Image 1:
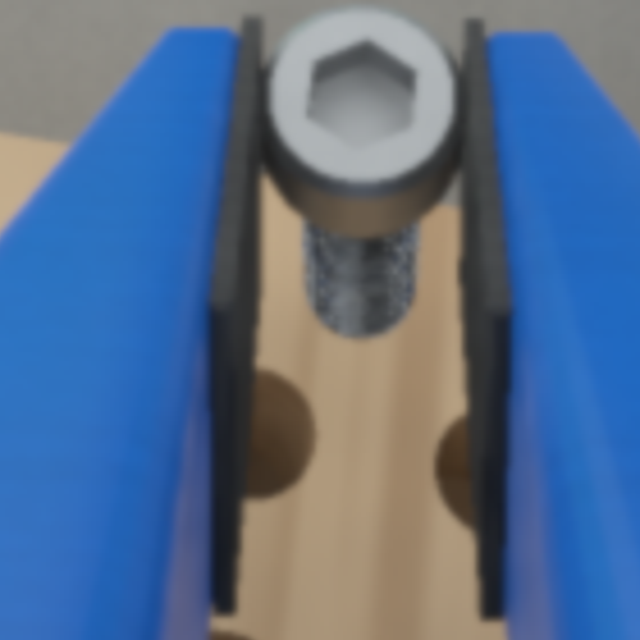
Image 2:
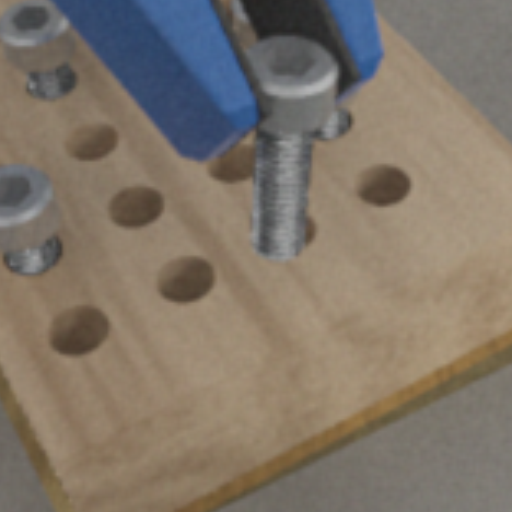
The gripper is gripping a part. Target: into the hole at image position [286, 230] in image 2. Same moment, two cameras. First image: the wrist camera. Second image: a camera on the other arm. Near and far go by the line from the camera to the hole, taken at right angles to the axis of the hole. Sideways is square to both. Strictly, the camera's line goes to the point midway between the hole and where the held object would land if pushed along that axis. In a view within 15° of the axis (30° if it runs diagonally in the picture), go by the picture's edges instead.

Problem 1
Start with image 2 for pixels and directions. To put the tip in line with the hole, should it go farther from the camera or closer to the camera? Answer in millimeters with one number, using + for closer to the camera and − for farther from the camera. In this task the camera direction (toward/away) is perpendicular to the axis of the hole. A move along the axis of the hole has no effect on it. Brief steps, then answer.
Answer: Image 2: tip at (277, 243), hole at (286, 230)
Image 1: tip at (360, 286), hole at (251, 432)
Let g be the gap along the axis, d the offset away from image 2's camera, and s the offset to the right in image 2
s ≈ -1.2 mm
In image 2 it looks -1.3 mm out along the axis: 0.66 g + 0.75 d + 0.01 s = -1.3
In image 1 it looks 8.7 mm out along the axis: 0.31 g - 0.93 d + 0.19 s = 8.7
Solving: g = 6.5 mm, d = -7.4 mm
So: -7.4
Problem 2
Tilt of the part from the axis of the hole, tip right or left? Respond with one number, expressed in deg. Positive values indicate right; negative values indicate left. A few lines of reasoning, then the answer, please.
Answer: Tip at (277, 243)
20 mm back along its center line: (286, 93)
If it were straight, that would be at (261, 106)
The difference has a component of 26.6 px right
At about 10.55 px/mm, that's 26.6 / 10.55 = 2.5 mm
Its back end leans asin(2.5 / 20) = 7° that way, so its tip points left
So: -7
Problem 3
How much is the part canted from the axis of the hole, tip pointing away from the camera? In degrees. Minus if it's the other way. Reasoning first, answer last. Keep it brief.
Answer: Tip at (277, 243)
20 mm back along its center line: (286, 93)
If it were straight, that would be at (261, 106)
The difference has a component of 11.2 px farther from the camera
At about 7.17 px/mm, that's 11.2 / 7.17 = 1.6 mm
Its back end leans asin(1.6 / 20) = 5° that way, so its tip points closer to the camera
So: -5
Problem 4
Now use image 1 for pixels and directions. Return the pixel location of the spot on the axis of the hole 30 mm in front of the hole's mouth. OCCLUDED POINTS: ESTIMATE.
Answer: (331, 216)
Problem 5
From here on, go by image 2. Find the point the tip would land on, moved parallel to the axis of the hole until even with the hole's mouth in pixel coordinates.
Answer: (281, 281)
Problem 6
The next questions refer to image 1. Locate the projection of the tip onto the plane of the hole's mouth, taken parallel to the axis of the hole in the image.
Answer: (342, 329)
